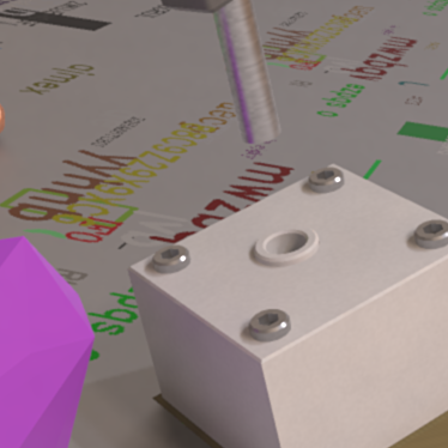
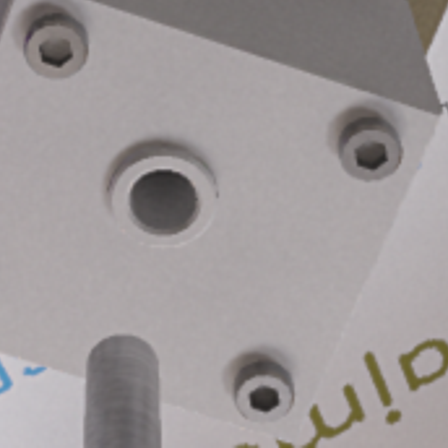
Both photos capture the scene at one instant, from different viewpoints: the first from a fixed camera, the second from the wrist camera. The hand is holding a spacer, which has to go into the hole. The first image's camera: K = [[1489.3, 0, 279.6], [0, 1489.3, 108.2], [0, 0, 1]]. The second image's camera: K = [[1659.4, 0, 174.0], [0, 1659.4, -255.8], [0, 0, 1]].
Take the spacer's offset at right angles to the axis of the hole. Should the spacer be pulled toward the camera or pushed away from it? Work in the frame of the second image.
pulled
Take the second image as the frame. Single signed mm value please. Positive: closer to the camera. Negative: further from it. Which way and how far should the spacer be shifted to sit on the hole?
2.8
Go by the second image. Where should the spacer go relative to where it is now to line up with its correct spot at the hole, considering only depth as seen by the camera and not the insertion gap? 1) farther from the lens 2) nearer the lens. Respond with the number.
2
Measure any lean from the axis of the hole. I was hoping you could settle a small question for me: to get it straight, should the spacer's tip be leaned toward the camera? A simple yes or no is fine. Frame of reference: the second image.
Yes
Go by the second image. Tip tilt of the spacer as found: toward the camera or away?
As found, the tip is tilted 2° away from the camera.
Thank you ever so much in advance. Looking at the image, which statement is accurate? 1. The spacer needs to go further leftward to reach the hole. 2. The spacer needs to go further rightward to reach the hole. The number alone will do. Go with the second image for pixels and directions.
2
